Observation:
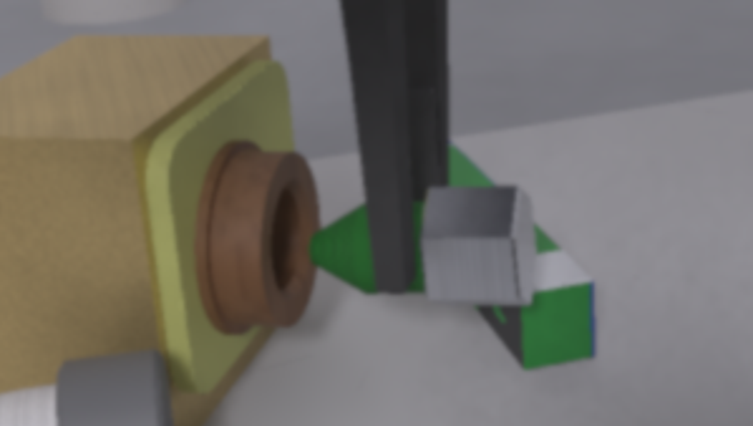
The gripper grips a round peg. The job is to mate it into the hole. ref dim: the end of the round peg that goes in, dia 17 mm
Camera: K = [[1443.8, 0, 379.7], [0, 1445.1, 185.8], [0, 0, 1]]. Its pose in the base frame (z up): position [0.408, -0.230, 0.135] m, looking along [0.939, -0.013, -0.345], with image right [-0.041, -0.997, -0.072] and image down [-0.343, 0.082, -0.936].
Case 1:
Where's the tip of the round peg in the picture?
(313, 249)
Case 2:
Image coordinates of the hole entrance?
(292, 239)
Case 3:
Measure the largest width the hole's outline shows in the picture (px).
102 px
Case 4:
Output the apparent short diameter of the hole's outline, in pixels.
34 px
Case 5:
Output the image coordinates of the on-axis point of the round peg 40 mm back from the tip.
(524, 246)
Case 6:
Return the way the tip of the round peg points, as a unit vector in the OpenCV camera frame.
[-0.96, 0.03, 0.27]
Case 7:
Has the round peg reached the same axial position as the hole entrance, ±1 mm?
no
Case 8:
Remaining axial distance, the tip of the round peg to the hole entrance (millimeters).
4.7 mm
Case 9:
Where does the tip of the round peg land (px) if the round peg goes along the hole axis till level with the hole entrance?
(290, 248)
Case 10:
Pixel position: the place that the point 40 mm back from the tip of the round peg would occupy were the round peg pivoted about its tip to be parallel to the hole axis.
(523, 258)
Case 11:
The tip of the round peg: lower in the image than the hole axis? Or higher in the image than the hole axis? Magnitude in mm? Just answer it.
lower, 1.7 mm
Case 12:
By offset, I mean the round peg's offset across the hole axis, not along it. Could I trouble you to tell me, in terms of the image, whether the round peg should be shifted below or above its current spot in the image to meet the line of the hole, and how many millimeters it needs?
Above, 1.7 mm
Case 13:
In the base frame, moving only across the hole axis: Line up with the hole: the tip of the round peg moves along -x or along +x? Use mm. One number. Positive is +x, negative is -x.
1.4
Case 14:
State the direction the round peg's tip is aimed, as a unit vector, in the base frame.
[0.28, 0.96, -0.05]
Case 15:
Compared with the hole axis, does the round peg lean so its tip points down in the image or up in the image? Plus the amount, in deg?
down, 3 deg
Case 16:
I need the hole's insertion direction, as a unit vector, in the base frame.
[0.31, 0.95, 0.00]
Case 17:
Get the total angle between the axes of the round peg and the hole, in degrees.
3 deg
